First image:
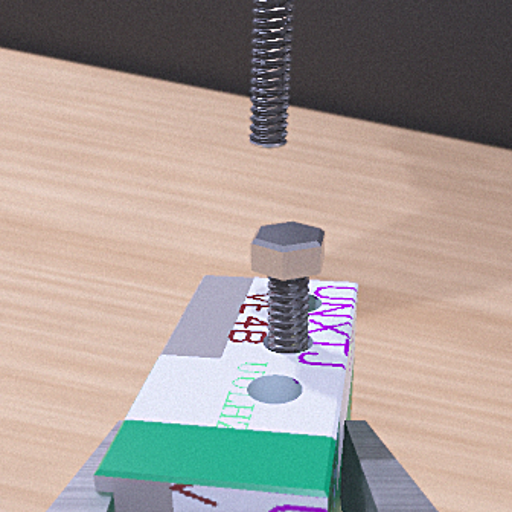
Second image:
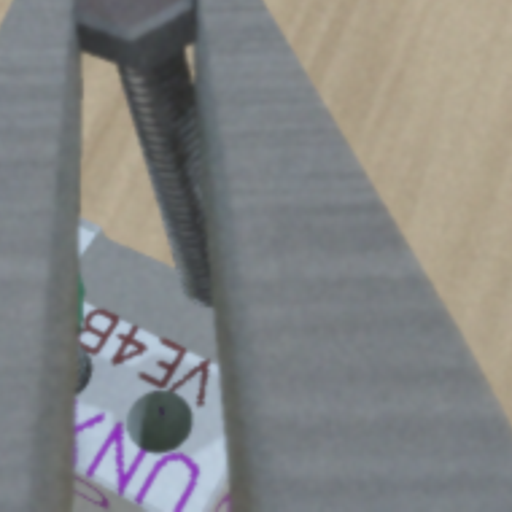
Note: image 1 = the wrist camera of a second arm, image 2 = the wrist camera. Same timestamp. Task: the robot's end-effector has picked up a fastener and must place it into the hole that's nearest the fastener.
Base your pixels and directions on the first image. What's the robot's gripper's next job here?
Tilt the fastener's back end 3.1° left, pivoting on its leading end. Shift the fastener 4.8 mm right and 7.0 mm closer to the camera. Then guide it straight in.
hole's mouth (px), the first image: (298,302)
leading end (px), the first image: (267,143)
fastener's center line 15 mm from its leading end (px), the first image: (272,37)
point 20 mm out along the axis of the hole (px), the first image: (300,177)
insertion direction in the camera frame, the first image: [0.03, 0.86, 0.50]
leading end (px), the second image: (211,281)
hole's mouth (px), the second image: (159,421)
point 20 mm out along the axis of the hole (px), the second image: (131,320)
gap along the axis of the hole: 23.2 mm
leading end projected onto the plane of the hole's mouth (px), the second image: (235,402)
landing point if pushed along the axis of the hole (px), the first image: (269,284)
